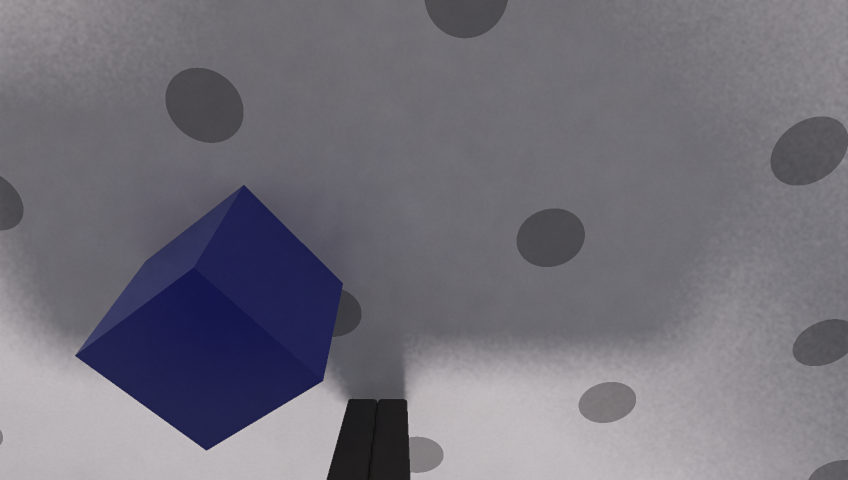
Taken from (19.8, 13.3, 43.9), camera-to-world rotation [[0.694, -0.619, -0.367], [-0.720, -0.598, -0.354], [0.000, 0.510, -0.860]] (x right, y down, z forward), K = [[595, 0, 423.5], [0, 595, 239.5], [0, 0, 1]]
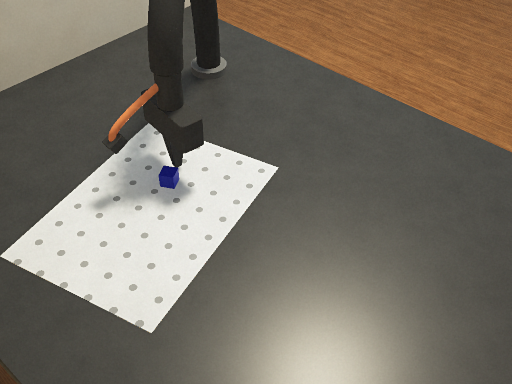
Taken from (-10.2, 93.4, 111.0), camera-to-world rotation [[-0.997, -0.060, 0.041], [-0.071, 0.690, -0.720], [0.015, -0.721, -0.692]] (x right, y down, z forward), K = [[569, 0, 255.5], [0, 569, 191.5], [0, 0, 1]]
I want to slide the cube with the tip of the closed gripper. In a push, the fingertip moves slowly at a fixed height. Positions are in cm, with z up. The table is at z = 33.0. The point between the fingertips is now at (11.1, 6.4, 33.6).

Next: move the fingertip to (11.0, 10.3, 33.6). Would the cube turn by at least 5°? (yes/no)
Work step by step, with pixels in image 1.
The push goes from (378, 416) to (243, 330).
In image 1, it goes mostly left.
The center of mass is at (225, 315). Projected to the push's height, it's at (237, 289).
The push's line passes below the center of mass.
Pushing left, below the center of mass, turns it clockwise.
Answer: yes
